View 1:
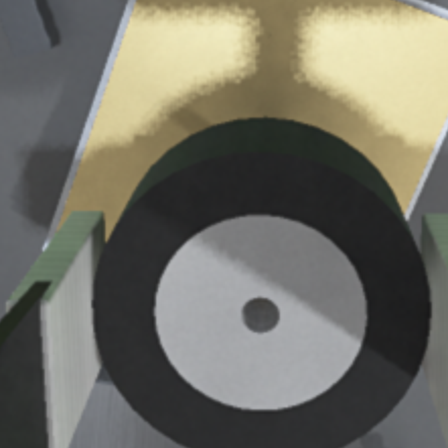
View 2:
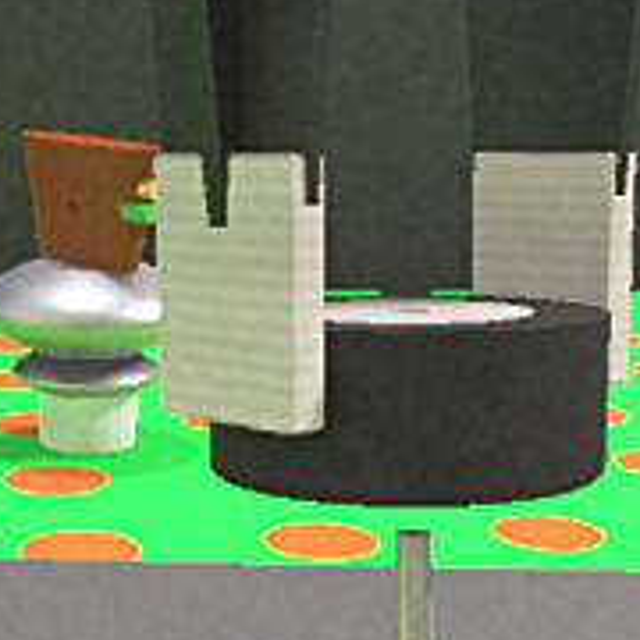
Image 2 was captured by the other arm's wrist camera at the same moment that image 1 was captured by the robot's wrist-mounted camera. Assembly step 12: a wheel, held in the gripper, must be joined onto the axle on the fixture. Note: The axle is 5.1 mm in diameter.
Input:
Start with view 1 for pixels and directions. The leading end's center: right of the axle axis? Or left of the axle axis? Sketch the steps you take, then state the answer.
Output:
Leading end at [263, 256], axle at [268, 242]
Gap along the axis ≈ 8.8 mm
Pushed straight on, it lands at [264, 237]
Its miss has a component of 4.1 px left
Scale that way ≈ 5.06 px/mm
Offset = 4.1 / 5.06 = 0.8 mm
Answer: left

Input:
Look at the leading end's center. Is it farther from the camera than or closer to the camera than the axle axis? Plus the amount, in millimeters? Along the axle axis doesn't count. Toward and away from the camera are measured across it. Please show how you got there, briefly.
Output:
View 1: leading end at [263, 256], axle at [268, 242]
View 2: leading end at [406, 469], axle at [413, 532]
Let g be the gap along the axis, d the offset away from view 1's camera, and s the offset to the right in view 1
s ≈ -0.8 mm
In view 1 it looks 2.7 mm out along the axis: 0.39 g + 0.92 d + 0.01 s = 2.7
In view 2 it looks 8.6 mm out along the axis: 0.98 g - 0.15 d + 0.15 s = 8.6
Solving: g = 8.8 mm, d = -0.8 mm
Answer: 0.8 mm closer
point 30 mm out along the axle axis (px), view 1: [266, 317]
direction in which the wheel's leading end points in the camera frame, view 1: [0.03, -0.20, 0.98]
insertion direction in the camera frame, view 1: [0.02, -0.19, 0.98]
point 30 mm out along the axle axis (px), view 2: [416, 314]
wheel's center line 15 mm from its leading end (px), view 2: [406, 360]
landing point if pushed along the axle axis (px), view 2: [405, 532]
